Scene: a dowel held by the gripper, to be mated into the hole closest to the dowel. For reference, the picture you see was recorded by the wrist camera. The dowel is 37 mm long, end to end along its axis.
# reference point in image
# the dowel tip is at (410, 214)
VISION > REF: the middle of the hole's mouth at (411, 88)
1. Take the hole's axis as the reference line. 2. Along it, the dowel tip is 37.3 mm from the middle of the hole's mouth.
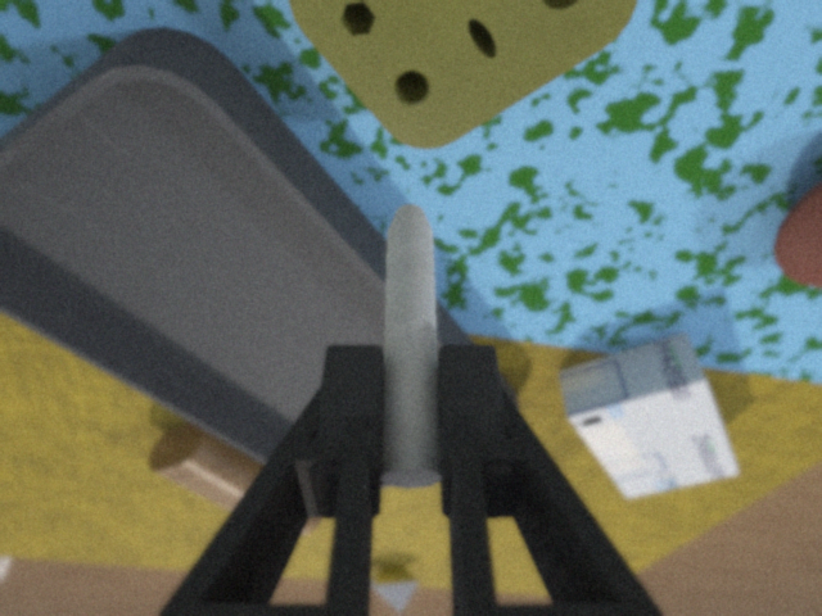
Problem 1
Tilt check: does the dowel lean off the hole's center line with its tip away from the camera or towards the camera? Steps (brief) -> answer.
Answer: If it were straight, the dowel would be seen about 39° from end-on
It's seen about 46° from end-on
Its tail end leans 46 - 39 = 7° away from the camera, so its tip points towards the camera
So: Towards
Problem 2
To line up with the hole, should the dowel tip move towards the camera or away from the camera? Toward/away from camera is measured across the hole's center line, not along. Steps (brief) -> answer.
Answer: Tip at (410, 214), hole at (411, 88)
Gap along the axis ≈ 37.3 mm
Pushed straight in, it lands at (409, 81)
Its miss has a component of 6.4 px towards the camera
Scale that way ≈ 5.25 px/mm
Offset = 6.4 / 5.25 = 1.2 mm
So: Away
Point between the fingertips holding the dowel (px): (410, 369)
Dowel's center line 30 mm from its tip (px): (411, 416)
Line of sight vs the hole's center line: 28 deg
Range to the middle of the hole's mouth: 11.3 cm
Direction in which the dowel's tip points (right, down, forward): [0.00, -0.82, 0.57]
